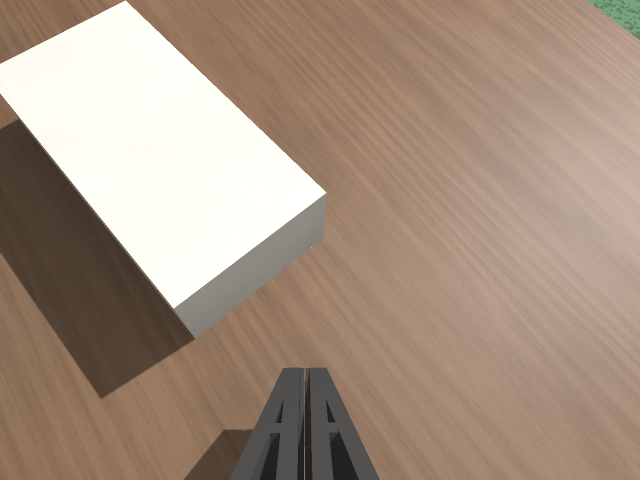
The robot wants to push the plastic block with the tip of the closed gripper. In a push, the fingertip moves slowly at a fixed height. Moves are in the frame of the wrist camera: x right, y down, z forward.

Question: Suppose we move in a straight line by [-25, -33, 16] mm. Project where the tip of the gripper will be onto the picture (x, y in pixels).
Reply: [214, 254]

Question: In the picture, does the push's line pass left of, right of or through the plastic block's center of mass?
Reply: Through it

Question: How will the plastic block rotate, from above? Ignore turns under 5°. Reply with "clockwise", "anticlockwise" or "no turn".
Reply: no turn

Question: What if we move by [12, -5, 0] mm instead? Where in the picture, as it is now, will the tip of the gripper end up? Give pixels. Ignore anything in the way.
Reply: [352, 374]

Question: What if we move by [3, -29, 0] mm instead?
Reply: [315, 274]

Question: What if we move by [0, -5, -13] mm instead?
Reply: [302, 388]
